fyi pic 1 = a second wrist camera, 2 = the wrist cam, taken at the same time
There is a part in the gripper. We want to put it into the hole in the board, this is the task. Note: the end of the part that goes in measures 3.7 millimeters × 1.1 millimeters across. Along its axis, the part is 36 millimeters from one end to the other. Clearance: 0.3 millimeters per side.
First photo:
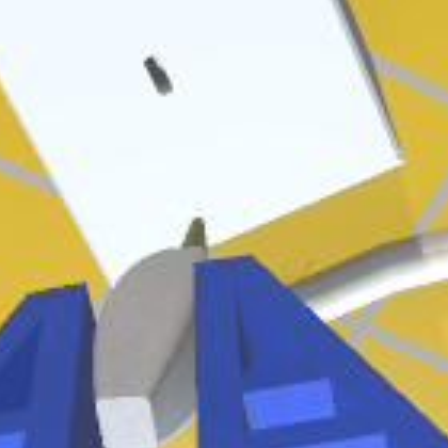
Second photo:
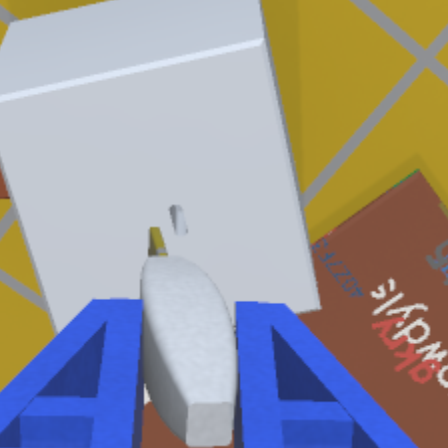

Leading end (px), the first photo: [200, 236]
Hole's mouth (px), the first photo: [158, 75]
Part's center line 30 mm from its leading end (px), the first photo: [141, 387]
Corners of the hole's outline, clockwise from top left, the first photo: [142, 60], [156, 53], [174, 90], [160, 97]
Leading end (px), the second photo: [153, 241]
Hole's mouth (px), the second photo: [178, 220]
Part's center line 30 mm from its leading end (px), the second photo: [199, 388]
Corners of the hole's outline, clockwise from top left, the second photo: [168, 206], [180, 203], [189, 234], [176, 237]
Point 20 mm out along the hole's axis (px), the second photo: [176, 288]
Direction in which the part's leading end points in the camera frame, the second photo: [-0.22, -0.58, 0.78]
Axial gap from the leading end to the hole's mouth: 24 mm
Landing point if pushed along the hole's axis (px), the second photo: [158, 162]
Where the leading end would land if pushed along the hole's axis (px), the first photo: [195, 139]

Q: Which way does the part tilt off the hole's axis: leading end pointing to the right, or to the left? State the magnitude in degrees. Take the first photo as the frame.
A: Right, 10°

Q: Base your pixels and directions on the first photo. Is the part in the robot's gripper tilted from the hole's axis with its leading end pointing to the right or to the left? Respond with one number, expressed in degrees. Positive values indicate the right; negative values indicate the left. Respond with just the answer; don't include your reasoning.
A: 10

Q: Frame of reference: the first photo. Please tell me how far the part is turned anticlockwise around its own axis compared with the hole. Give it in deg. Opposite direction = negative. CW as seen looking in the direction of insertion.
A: -17

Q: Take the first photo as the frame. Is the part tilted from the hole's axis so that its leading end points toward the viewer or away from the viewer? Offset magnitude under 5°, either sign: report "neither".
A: neither

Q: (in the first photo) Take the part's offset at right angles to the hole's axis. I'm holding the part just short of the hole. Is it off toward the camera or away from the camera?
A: It's off away from the camera.

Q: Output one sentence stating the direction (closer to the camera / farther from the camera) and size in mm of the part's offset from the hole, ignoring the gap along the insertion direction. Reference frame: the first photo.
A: The part is 7 mm farther from the camera.

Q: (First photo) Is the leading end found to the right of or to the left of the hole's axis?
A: Right

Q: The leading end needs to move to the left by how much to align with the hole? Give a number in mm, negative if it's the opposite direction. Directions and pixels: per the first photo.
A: 4

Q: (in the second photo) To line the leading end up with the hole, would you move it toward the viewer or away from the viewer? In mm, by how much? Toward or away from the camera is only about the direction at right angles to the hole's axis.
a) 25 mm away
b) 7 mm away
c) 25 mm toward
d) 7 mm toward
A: b

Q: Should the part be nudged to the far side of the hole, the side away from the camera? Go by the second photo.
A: Yes
